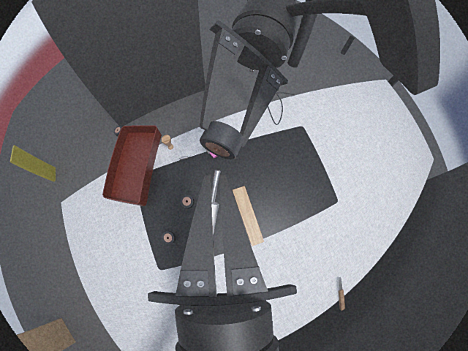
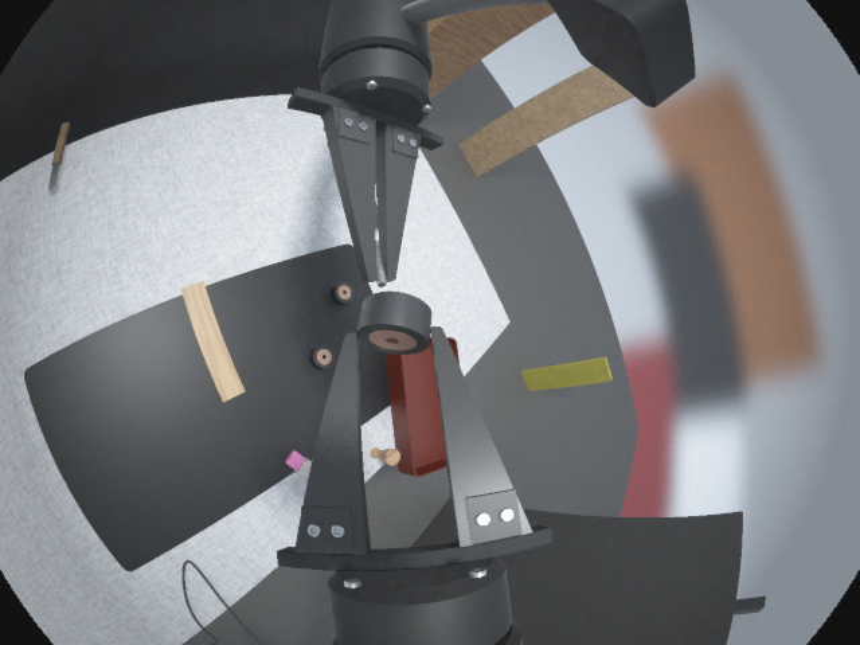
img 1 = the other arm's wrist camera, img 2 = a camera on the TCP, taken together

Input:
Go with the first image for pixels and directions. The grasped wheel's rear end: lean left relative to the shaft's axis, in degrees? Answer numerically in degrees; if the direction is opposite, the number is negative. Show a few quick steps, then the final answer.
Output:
Leading end at (217, 149)
10 mm back along its center line: (223, 138)
If it were straight, that would be at (219, 136)
The difference has a component of 3.4 px right
At about 1.37 px/mm, that's 3.4 / 1.37 = 2.5 mm
Its rear end leans asin(2.5 / 10) = 14° that way, so its leading end points left
=> -14

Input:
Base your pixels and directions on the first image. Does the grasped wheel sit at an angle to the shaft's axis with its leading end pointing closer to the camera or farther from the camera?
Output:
Closer

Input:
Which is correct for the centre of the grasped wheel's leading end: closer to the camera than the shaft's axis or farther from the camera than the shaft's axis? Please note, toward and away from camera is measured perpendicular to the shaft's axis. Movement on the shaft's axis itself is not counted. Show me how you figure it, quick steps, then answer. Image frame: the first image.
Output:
The first image: leading end at (217, 149), shaft at (217, 170)
The second image: leading end at (397, 309), shaft at (382, 284)
Let g be the gap along the axis, d the offset away from the first image's camera, and s the offset to the right in the first image
s ≈ -3.5 mm
In the first image it looks 14.3 mm out along the axis: 1.0 g + 0.04 d = 14.3
In the second image it looks 4.1 mm across the axis (right is positive): -0.56 d - 0.83 s = 4.1
Solving: g = 14.4 mm, d = -2.1 mm
=> Closer
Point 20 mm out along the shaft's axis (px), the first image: (223, 143)
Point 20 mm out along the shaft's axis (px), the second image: (390, 322)
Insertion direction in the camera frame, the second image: [-0.25, -0.83, 0.50]
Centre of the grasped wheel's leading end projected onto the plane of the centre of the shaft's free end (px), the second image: (391, 283)
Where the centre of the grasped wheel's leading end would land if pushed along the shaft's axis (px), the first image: (213, 169)

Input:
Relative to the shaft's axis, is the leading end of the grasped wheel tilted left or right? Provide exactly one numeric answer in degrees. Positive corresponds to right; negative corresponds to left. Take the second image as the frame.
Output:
20
